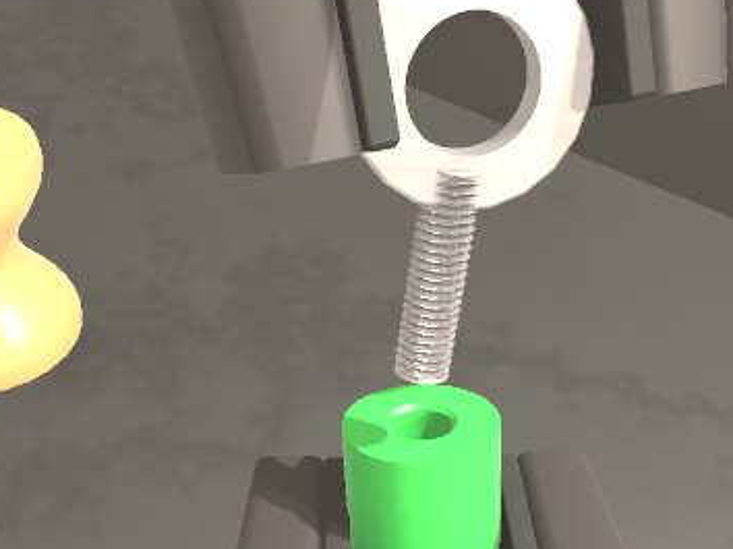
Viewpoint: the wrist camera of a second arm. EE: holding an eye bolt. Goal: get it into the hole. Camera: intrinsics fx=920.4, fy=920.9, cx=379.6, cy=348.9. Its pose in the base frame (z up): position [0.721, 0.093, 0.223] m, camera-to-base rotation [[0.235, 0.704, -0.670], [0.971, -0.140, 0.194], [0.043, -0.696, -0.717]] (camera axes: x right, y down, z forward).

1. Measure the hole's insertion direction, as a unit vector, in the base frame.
[0.36, 0.00, -0.93]
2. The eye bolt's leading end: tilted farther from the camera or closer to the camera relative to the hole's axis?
Closer
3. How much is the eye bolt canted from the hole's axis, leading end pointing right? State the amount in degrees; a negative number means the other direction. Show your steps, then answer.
Leading end at [420, 373]
30 mm back along its center line: [479, 12]
If it were straight, that would be at [410, 10]
The difference has a component of 69.5 px right
At about 13.49 px/mm, that's 69.5 / 13.49 = 5.2 mm
Its tail end leans asin(5.2 / 30) = 10° that way, so its leading end points left
So: -10
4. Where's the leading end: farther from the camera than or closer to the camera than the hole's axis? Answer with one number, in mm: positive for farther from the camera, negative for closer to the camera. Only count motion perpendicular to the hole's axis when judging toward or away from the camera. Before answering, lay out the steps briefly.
Leading end at [420, 373], hole at [420, 421]
Gap along the axis ≈ 7.5 mm
Pushed straight in, it lands at [422, 446]
Its miss has a component of 25.4 px closer to the camera
Scale that way ≈ 5.47 px/mm
Offset = 25.4 / 5.47 = 4.6 mm
So: -4.6
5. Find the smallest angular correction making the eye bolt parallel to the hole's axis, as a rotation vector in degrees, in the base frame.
[9, -1, 4]
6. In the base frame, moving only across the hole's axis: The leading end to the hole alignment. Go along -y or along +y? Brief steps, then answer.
Move right ≈ -0.1 mm, along [0.24, 0.97, 0.09]
Move farther from the camera ≈ 4.6 mm, along [-0.90, 0.26, -0.35]
y: -0.1 × 0.97 + 4.6 × 0.26 = 1.1 mm
So: +y
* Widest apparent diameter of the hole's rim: 64 px
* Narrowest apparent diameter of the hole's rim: 32 px
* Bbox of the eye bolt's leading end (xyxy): [394, 361, 447, 385]
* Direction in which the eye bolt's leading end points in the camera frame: [-0.13, 0.91, 0.39]
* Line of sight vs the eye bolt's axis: 66 degrees
